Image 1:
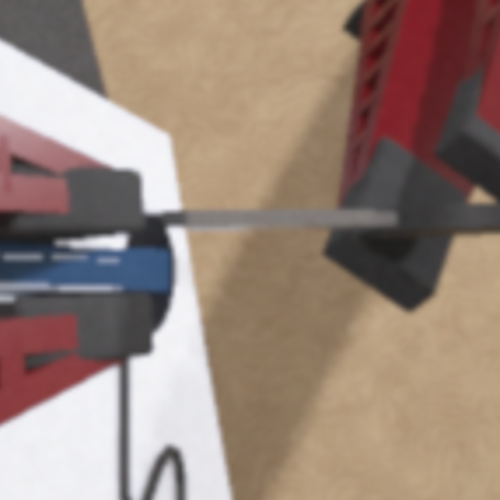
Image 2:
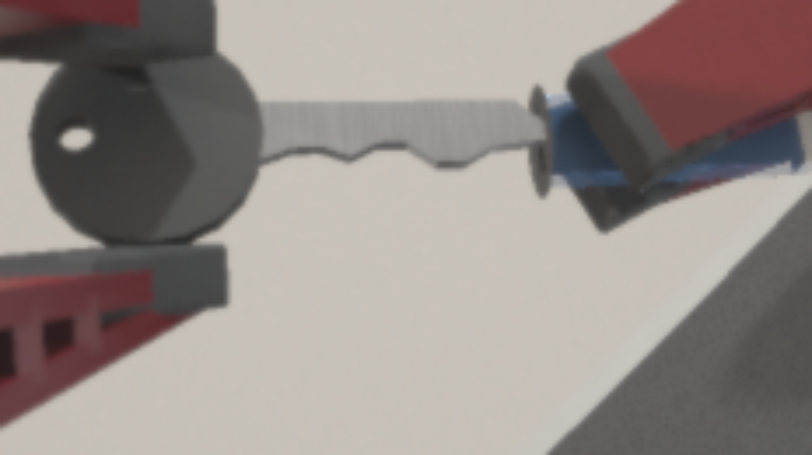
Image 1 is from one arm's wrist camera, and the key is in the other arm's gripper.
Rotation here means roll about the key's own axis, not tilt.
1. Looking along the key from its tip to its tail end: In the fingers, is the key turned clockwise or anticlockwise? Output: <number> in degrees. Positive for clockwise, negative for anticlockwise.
+24
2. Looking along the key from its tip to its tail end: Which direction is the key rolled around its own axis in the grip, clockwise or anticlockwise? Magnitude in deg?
clockwise, 24 deg
